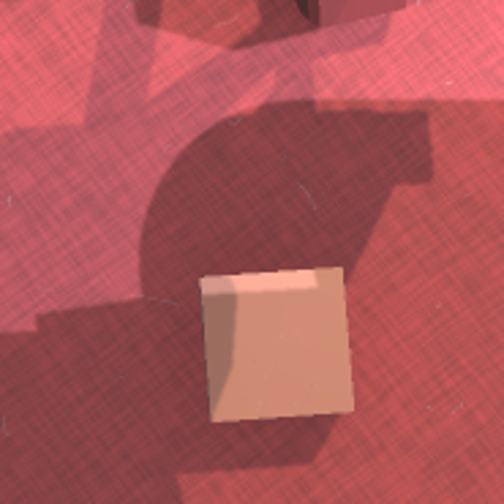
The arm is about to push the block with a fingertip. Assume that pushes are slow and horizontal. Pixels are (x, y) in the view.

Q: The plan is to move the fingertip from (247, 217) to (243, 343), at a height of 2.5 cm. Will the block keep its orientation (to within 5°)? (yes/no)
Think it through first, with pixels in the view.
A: In the view, it goes mostly down.
The center of mass is at (273, 347).
The push's line passes left of the center of mass.
Pushing down, left of the center of mass, turns it counterclockwise.
Answer: no
